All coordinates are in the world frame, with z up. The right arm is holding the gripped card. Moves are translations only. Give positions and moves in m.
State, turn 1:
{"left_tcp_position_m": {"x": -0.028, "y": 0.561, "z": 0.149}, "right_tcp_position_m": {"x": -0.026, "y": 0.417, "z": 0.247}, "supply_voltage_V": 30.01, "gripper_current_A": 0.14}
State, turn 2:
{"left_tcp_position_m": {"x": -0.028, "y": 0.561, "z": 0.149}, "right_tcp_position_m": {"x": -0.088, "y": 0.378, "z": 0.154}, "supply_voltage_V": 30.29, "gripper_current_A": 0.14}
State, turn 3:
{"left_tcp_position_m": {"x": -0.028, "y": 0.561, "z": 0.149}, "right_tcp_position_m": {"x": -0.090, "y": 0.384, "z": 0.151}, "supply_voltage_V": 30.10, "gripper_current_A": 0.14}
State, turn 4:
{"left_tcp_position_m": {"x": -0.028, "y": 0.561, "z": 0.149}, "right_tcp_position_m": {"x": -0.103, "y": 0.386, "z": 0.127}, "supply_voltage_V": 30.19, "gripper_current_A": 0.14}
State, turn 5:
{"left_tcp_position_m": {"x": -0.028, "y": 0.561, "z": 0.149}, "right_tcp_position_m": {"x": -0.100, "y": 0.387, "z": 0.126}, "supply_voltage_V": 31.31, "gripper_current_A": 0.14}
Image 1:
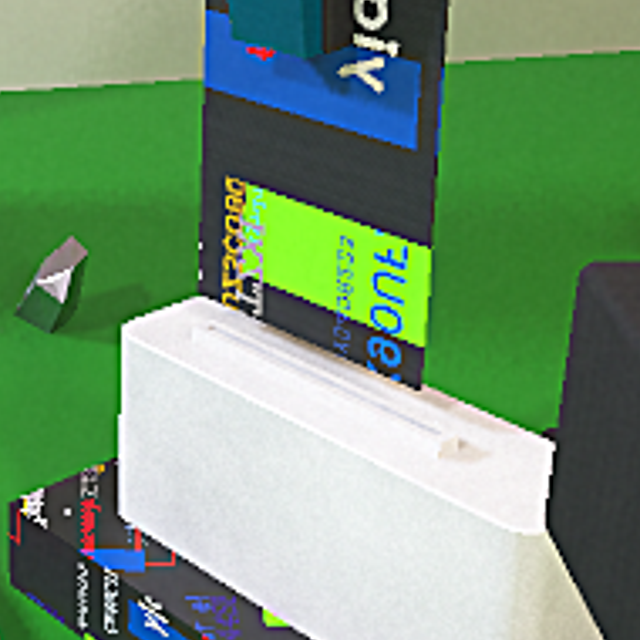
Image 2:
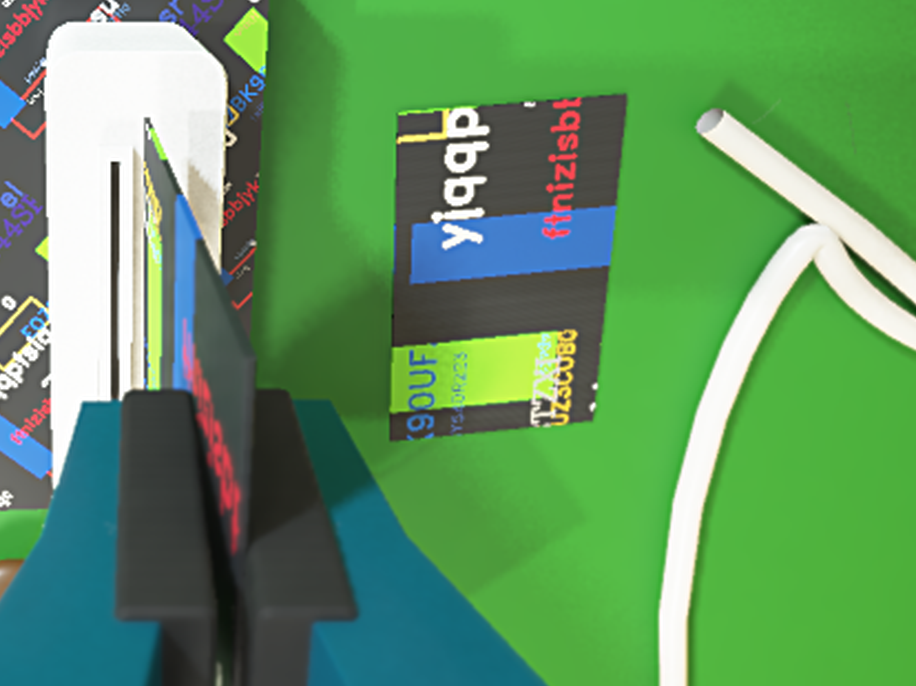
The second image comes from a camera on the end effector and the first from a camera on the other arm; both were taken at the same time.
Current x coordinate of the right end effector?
-0.100 m
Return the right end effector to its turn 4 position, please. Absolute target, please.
{"x": -0.103, "y": 0.386, "z": 0.127}
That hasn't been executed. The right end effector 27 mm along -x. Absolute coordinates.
{"x": -0.127, "y": 0.387, "z": 0.126}
